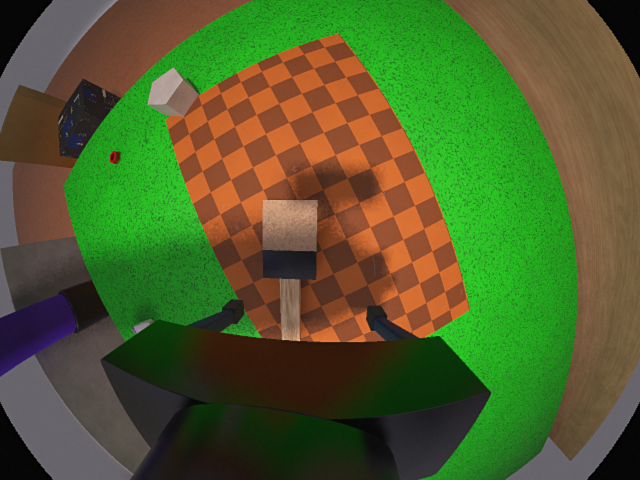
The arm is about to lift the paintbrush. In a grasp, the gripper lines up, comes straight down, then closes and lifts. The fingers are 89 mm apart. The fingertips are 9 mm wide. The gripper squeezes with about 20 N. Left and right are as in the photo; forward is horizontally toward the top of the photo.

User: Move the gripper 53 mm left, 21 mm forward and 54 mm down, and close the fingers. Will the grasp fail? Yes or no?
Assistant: Yes

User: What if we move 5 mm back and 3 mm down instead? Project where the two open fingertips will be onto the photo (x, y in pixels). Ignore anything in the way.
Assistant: (246, 312) and (365, 318)

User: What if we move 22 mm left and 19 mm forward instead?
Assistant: (214, 281) and (336, 288)
